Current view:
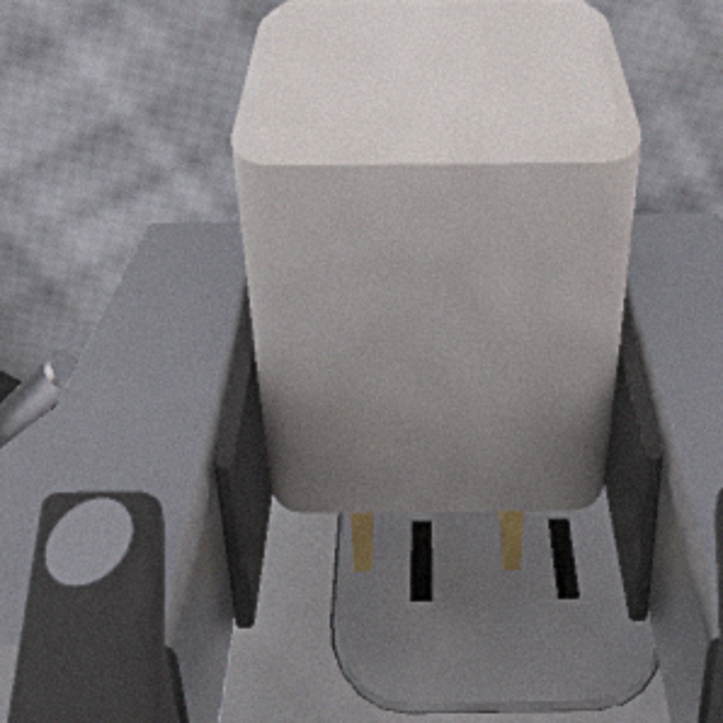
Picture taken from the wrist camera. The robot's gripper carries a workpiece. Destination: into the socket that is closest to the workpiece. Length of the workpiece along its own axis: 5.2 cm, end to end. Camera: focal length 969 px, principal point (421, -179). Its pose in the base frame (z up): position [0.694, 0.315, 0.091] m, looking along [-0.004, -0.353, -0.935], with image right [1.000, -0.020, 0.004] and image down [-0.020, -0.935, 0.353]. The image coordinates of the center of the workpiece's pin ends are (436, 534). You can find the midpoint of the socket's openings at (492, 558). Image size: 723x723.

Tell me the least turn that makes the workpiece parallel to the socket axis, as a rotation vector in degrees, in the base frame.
[-3, 0, 1]

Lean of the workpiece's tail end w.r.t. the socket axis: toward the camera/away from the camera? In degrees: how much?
3° toward

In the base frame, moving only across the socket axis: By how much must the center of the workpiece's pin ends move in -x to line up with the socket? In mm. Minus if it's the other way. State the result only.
-5.0

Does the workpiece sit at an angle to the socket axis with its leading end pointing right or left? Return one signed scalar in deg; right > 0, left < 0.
-1

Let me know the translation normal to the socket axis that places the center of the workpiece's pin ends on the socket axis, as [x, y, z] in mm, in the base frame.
[5.0, 0.0, 0.1]

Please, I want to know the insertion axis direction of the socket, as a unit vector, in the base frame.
[0.00, -1.00, 0.00]

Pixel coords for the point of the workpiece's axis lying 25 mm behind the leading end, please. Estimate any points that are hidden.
(435, 337)

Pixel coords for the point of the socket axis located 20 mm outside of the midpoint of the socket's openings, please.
(493, 396)

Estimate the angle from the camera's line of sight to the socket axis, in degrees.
32

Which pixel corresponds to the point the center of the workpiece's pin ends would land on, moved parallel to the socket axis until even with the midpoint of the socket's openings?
(437, 557)
